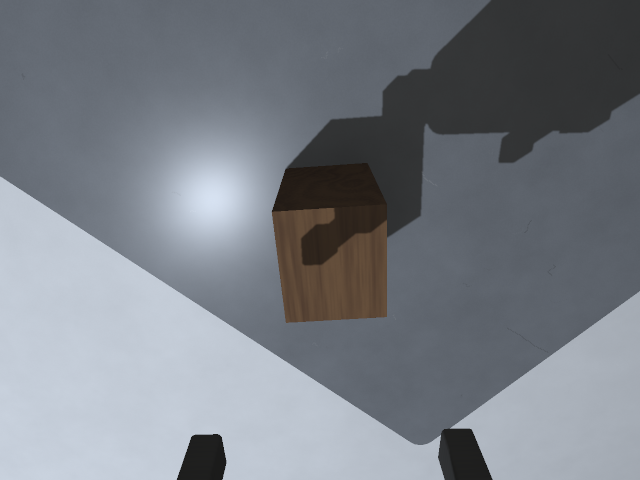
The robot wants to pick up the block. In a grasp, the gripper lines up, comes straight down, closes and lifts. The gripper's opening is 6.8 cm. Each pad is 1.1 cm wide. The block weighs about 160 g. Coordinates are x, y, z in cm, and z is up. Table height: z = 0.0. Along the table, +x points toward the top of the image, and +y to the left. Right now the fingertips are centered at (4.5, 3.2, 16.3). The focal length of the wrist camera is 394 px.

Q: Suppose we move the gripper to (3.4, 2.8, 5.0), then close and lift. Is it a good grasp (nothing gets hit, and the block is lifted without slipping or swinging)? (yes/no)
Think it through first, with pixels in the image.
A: Open fingertips: (276, 290) and (391, 287)
Their height above the table: 5.0 cm
Way in: clear.
The fingers overlap it by 3.1 cm from their tips.
Width at the pads: 5.2 cm
Once gripped, the pads press on it head-on.
Weight: about 160 g
Center of mass: (330, 234), 3.0 cm horizontally from the middle of where it's gripped
The pads can hold that.
Answer: yes

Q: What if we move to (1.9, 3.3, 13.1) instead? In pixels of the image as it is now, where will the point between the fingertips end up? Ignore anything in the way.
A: (324, 422)

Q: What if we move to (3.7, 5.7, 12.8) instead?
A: (267, 383)
